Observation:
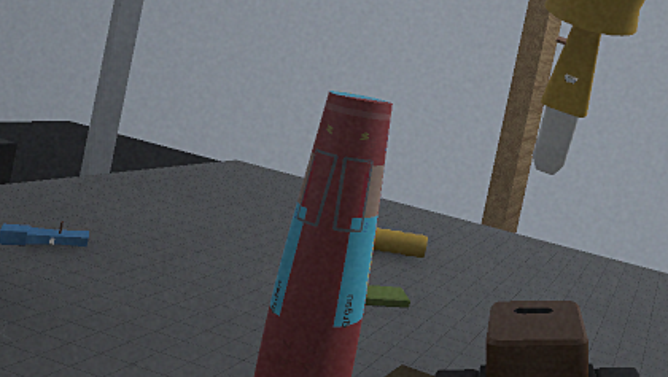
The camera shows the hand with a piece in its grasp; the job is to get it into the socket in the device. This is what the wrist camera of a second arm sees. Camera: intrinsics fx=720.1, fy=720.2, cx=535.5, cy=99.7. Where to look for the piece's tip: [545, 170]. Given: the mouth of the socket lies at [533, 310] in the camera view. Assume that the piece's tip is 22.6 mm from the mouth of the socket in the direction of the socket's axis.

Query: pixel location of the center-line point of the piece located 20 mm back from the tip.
[576, 65]

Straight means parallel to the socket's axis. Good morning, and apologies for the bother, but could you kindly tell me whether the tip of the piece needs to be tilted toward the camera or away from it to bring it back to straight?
Toward

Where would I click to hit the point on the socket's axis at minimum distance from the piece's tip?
[532, 172]

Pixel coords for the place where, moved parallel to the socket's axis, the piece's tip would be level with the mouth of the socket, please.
[545, 304]

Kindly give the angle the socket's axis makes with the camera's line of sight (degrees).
73

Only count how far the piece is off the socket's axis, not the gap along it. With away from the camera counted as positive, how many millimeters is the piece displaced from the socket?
3.4 mm

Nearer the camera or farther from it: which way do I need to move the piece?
Nearer the camera.

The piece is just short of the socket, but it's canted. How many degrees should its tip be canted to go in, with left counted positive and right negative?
-14°

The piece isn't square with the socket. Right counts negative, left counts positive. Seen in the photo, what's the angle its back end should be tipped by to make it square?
14°

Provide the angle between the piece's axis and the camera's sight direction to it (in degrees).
58

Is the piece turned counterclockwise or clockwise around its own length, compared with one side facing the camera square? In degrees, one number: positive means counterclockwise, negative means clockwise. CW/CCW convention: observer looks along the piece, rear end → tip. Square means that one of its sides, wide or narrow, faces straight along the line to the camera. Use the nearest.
-6

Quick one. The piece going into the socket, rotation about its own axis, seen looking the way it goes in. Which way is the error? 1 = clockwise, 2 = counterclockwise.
1
